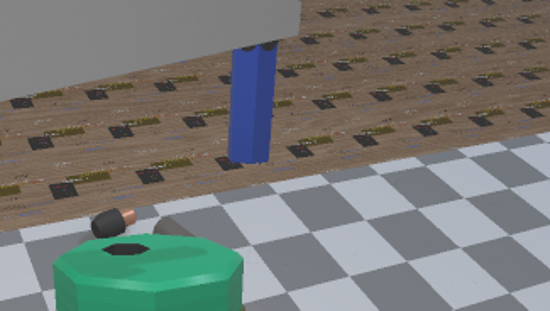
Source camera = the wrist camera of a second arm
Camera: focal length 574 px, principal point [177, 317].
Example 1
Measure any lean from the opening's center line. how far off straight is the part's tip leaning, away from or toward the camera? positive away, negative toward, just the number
+4°

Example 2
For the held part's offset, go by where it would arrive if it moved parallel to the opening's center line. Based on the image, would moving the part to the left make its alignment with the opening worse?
No

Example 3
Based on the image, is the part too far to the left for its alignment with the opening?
No

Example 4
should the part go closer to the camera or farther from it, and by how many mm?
closer to the camera, 3.0 mm

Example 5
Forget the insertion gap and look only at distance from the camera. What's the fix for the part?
Move it toward the camera.

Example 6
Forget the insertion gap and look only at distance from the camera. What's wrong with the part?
Too far from the camera.
